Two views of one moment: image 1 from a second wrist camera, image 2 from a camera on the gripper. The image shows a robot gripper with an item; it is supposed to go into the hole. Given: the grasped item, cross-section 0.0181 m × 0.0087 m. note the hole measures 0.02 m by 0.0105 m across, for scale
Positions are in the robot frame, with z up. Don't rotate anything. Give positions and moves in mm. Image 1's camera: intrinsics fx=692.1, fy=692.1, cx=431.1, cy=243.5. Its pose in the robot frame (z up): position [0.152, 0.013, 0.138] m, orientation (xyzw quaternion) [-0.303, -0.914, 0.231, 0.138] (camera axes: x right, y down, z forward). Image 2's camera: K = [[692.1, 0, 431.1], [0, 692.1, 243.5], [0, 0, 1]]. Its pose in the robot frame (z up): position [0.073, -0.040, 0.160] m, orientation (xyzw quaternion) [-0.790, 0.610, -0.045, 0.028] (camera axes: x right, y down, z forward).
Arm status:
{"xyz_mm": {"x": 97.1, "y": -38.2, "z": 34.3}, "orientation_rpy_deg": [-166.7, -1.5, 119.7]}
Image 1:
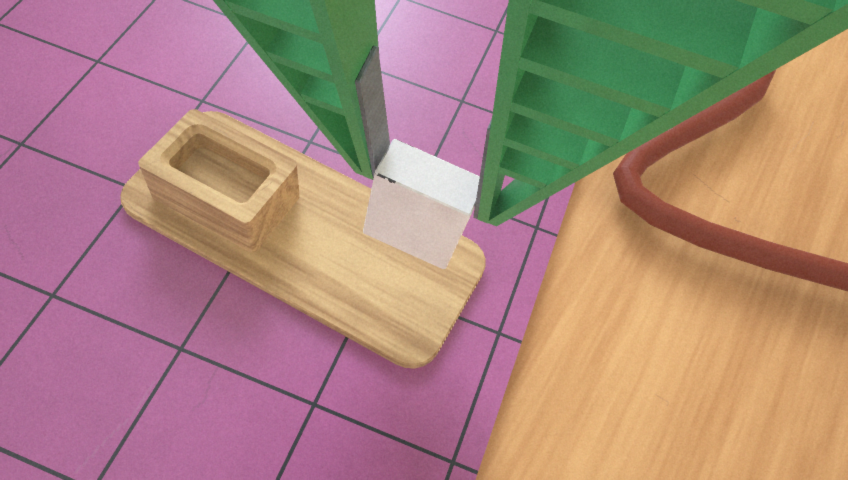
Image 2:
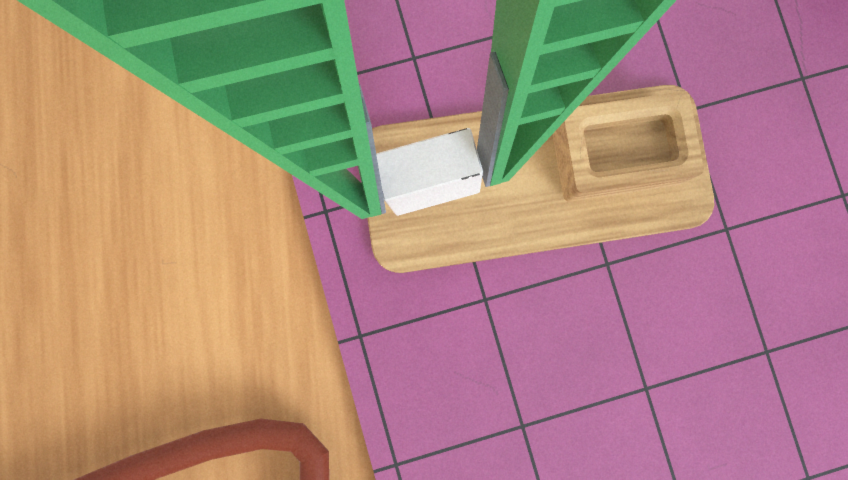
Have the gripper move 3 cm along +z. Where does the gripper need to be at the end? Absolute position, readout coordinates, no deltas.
{"x": 97.1, "y": -38.2, "z": 64.3}
